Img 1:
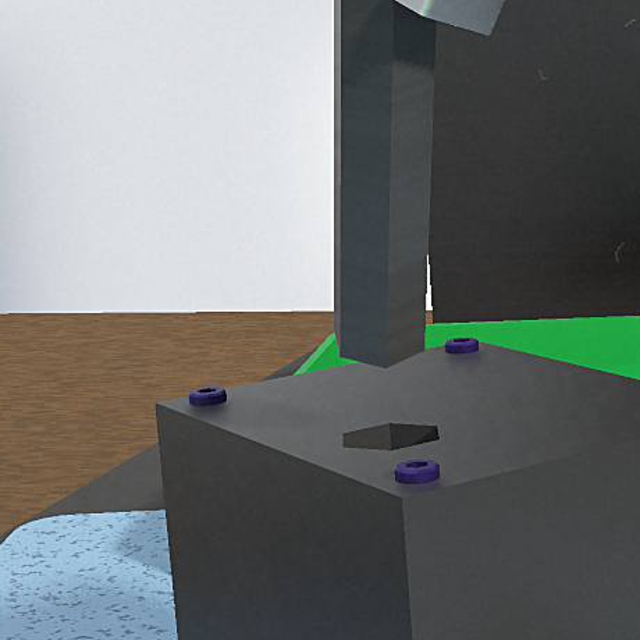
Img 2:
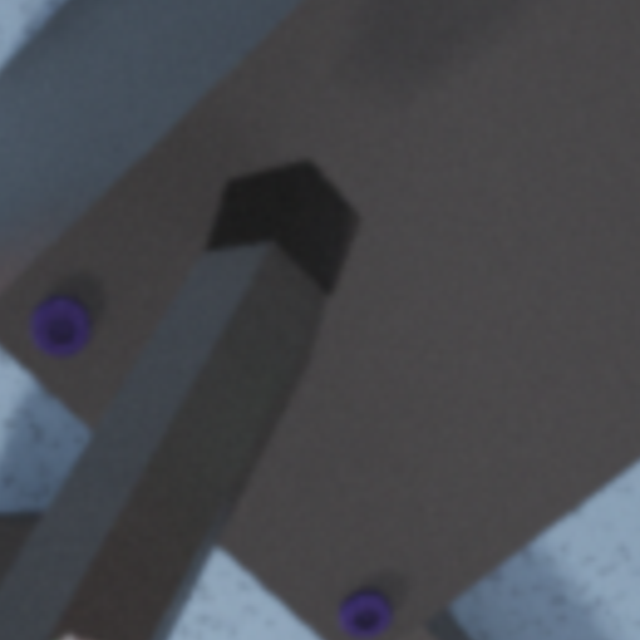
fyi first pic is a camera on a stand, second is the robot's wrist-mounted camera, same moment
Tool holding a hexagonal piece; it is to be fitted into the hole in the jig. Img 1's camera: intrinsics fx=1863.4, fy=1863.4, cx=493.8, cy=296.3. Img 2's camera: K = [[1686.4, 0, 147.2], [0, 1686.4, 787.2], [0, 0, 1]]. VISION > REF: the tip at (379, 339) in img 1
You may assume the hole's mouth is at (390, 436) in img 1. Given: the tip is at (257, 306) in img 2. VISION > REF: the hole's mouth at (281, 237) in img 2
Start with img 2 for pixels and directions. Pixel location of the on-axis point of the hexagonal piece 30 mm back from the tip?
(122, 551)
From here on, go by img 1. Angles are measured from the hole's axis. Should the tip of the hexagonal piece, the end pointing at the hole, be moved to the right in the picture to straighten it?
Yes
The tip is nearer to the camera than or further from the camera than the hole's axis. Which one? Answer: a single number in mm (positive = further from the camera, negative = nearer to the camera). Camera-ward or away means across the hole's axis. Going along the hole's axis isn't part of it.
-3.3
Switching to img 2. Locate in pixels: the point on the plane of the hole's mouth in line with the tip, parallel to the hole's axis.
(241, 241)
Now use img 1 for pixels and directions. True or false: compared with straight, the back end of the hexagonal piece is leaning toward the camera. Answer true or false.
true
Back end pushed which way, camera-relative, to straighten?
Away from the camera.
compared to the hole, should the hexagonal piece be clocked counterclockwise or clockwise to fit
clockwise
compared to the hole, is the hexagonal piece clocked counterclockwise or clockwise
counterclockwise
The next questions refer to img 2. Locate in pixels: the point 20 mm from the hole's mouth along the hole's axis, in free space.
(311, 342)
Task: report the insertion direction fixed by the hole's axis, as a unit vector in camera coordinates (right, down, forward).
[-0.05, -0.64, 0.77]
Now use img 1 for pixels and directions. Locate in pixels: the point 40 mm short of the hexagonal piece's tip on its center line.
(384, 43)
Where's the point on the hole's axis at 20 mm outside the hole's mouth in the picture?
(379, 278)
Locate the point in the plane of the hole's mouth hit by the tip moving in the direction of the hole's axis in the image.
(386, 443)
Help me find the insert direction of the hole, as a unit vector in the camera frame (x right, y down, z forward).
[0.06, 0.98, 0.18]
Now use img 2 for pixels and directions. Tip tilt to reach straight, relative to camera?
3.0° away from the camera.
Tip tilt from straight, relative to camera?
3.0° toward the camera.
